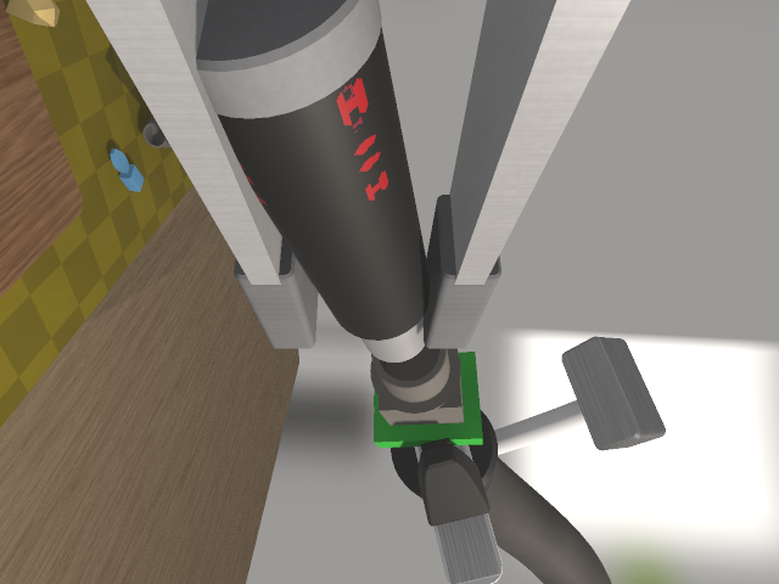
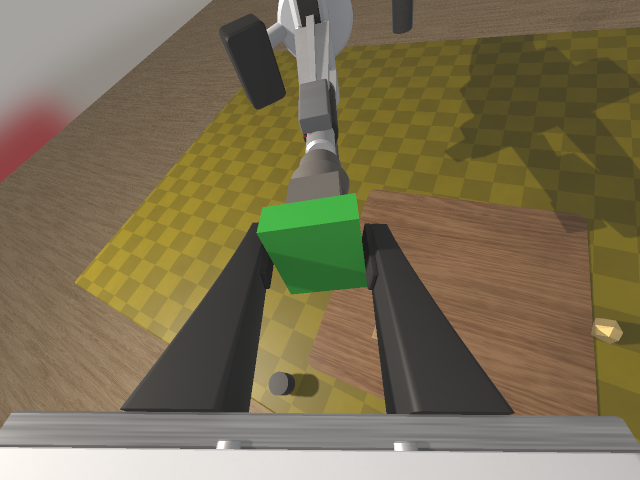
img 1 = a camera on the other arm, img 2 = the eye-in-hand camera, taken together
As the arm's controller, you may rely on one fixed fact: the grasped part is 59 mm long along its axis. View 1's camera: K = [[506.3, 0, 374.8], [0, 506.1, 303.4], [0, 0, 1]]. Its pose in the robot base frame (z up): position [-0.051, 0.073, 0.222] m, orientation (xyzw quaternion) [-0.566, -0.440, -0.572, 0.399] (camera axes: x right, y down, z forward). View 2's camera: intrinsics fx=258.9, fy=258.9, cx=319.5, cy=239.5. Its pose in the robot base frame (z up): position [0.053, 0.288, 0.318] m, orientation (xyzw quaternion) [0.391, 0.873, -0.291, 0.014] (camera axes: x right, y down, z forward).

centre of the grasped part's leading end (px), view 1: (408, 351)
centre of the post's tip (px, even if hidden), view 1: (396, 332)
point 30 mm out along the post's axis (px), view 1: (411, 369)
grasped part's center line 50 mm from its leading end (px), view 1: (426, 397)
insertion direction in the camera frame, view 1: [-0.19, -0.42, -0.89]
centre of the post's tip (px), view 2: (320, 154)
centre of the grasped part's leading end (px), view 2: (320, 167)
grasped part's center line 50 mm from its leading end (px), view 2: (319, 243)
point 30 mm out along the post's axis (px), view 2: (320, 189)
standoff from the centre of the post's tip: 14.3 mm
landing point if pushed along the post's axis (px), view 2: (320, 152)
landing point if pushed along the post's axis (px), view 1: (401, 332)
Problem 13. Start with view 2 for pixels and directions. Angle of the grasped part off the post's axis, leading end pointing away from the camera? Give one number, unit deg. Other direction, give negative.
0
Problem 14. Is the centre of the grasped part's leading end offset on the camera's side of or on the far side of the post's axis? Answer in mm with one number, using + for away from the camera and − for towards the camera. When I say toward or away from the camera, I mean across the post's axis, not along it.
-1.2
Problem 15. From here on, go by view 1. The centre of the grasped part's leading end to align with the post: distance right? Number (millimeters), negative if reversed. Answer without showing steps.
-1.1
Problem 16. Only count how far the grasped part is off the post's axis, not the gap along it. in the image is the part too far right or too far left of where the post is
too far right
